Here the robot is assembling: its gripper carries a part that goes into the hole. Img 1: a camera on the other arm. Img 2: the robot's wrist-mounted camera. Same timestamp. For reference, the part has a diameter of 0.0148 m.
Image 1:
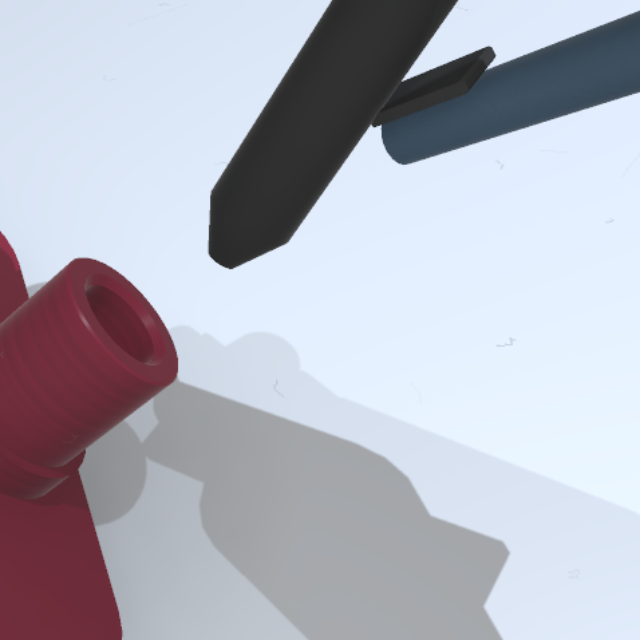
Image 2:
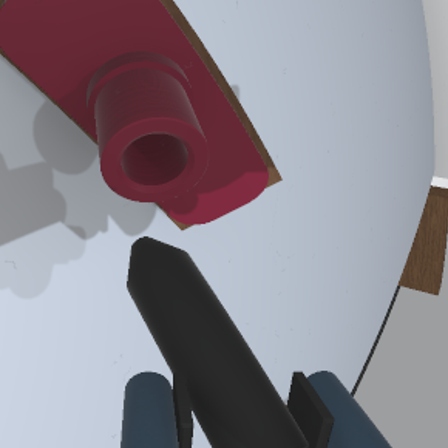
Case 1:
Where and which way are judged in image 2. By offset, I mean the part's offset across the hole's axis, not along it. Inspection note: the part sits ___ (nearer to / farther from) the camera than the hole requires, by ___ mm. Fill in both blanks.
Farther from, 9 mm
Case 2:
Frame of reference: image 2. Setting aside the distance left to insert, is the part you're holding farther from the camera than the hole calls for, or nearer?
Farther
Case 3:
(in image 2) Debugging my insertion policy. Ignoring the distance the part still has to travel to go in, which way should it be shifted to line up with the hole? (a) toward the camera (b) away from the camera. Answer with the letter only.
a
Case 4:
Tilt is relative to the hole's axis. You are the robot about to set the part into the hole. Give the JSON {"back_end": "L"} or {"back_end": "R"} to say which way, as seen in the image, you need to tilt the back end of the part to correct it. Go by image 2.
{"back_end": "L"}
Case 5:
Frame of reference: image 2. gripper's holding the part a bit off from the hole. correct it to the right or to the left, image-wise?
to the right
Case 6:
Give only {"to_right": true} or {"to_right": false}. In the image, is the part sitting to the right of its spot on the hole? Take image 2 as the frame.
{"to_right": false}
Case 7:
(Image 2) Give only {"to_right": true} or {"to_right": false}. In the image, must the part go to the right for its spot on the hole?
{"to_right": true}
